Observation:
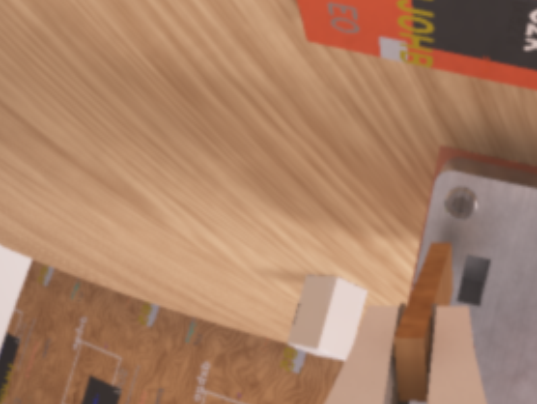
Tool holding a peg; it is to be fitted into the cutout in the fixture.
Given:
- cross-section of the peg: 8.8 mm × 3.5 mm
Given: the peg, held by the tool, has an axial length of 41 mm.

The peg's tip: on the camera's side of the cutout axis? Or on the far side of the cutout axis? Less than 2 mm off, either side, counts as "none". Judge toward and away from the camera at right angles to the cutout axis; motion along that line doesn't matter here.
Camera's side
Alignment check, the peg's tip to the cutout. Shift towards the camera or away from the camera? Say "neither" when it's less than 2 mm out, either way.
Away
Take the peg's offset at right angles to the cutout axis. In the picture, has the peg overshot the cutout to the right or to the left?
It has overshot to the left.
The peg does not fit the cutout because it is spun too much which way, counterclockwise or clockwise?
counterclockwise
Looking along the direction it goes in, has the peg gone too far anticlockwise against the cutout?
Yes
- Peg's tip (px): (442, 266)
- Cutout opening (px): (473, 280)
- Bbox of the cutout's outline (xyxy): [456, 254, 491, 306]
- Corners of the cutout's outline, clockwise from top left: (467, 254), (491, 259), (480, 306), (456, 301)
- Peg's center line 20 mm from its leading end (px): (430, 306)
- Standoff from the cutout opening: 6 mm
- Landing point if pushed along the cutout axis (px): (445, 255)
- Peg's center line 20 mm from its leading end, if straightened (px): (430, 306)
